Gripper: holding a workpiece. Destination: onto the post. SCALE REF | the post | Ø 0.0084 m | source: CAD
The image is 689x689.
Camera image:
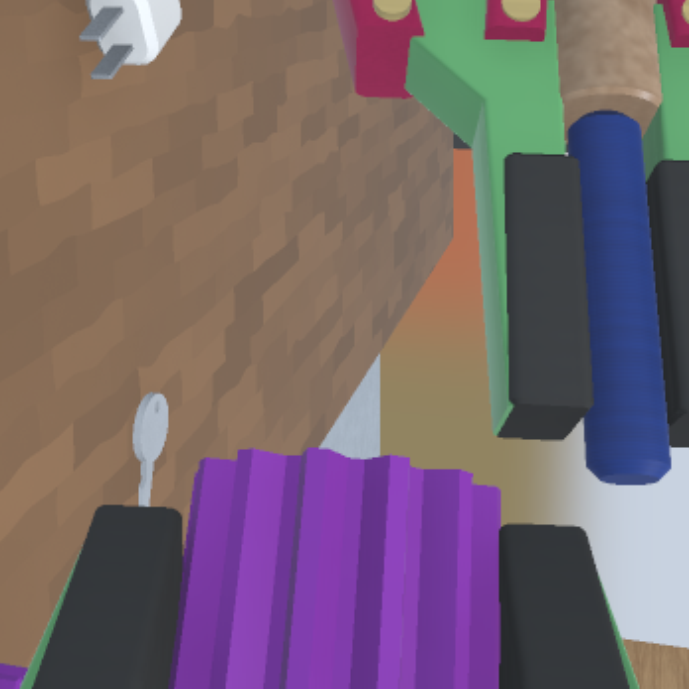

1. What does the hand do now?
Shift the workpiece 28 mm right and 5 mm to the far side. Then push it straight on.
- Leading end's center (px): [346, 485]
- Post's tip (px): [629, 479]
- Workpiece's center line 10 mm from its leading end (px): [338, 594]
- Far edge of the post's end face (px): [626, 485]
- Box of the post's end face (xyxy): [599, 474, 659, 485]
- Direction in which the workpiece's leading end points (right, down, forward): [0.08, -0.86, 0.50]
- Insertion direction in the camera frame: [0.05, -0.87, 0.48]
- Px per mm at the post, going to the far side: 2.2
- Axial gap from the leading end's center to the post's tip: 2 mm
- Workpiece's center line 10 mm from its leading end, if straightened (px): [342, 594]
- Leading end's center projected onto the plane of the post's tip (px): [347, 460]
